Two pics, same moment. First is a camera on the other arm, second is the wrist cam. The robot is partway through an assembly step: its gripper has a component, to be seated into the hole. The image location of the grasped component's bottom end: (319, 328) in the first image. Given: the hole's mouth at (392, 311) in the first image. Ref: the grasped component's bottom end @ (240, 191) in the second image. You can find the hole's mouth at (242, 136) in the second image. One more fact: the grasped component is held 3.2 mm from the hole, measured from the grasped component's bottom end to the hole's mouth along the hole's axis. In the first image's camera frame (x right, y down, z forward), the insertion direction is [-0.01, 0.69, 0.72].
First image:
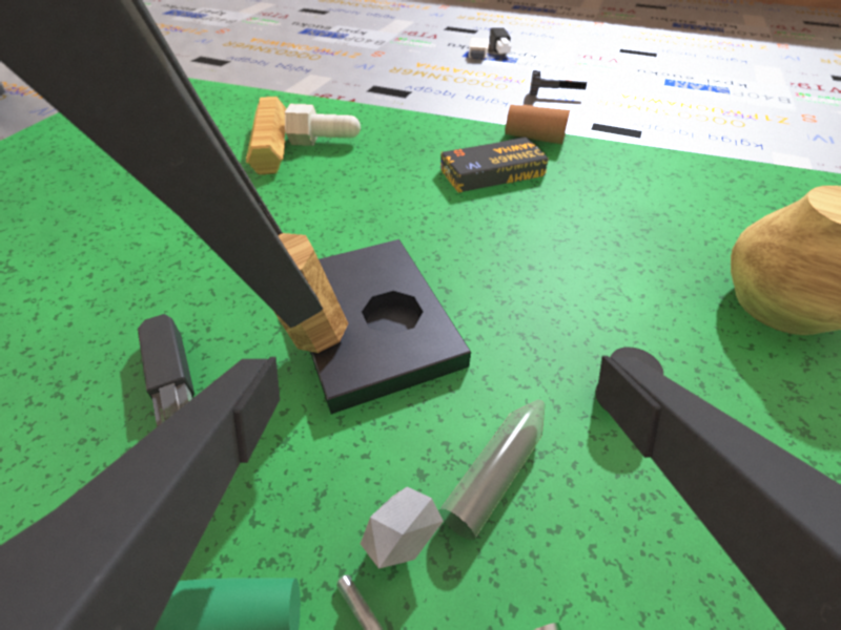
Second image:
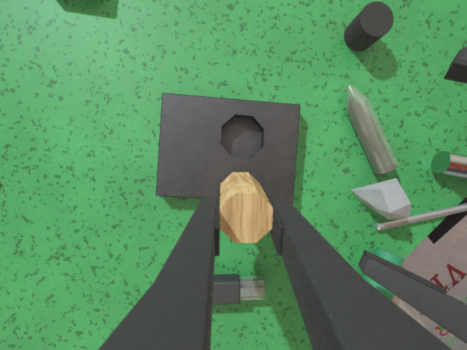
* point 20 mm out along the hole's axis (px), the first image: (390, 277)
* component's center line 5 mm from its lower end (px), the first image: (315, 321)
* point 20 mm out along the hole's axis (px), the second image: (245, 132)
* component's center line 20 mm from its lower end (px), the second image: (242, 202)
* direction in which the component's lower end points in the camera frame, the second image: [-0.04, -0.22, 0.98]
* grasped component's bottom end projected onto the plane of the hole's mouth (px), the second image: (239, 190)
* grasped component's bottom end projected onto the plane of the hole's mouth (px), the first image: (320, 333)

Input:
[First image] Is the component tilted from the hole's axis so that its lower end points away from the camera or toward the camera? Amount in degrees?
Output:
away, 2°

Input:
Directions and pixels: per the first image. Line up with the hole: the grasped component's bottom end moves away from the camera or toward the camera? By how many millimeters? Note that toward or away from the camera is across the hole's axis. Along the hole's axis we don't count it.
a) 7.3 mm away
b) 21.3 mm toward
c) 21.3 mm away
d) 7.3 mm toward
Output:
a

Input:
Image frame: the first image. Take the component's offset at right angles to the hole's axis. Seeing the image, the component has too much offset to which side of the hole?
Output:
The left

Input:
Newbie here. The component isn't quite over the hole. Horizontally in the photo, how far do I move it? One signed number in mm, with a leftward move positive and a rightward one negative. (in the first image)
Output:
-31.0 mm

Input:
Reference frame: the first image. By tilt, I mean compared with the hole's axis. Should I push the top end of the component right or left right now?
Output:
Right

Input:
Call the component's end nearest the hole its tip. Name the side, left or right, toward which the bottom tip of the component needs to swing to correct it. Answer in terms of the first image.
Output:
left

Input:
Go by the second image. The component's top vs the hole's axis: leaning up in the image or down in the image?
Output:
down
